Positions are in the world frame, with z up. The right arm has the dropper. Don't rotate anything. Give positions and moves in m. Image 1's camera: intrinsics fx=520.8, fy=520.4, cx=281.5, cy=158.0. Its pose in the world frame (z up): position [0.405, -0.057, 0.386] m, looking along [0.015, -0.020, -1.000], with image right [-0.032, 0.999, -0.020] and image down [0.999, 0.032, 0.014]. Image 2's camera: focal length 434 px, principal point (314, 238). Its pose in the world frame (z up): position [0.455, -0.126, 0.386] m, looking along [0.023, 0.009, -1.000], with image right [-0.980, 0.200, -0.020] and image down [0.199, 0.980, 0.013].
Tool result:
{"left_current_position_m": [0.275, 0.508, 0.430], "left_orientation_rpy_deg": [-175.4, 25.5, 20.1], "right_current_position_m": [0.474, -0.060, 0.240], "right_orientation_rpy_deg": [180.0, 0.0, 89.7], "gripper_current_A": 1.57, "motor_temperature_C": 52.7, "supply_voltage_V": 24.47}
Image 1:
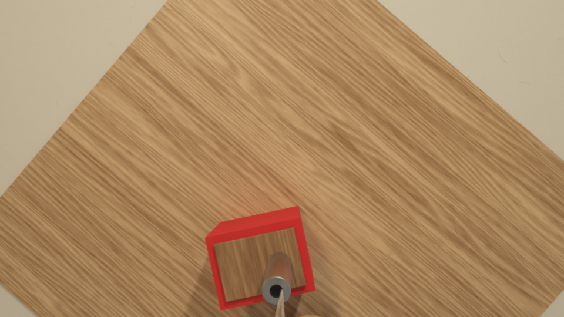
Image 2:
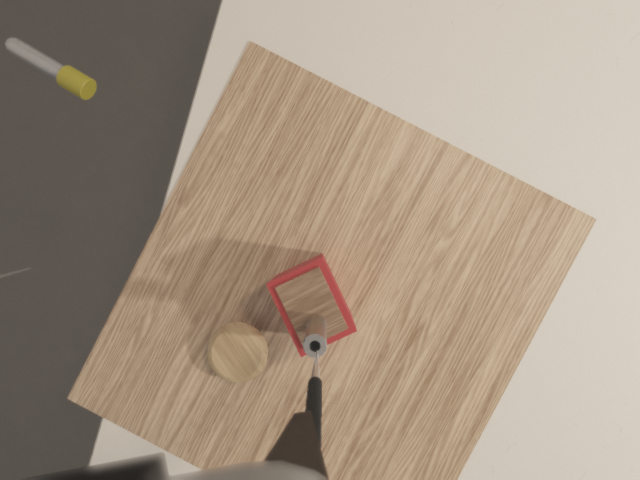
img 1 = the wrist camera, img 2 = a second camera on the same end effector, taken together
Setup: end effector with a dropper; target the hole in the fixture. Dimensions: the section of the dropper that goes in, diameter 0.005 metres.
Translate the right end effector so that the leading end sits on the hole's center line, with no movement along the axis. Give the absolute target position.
[0.475, -0.063, 0.240]
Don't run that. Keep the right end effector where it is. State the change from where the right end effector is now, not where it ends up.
[0.000, 0.000, 0.000]
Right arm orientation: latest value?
[180.0, 0.0, 89.7]
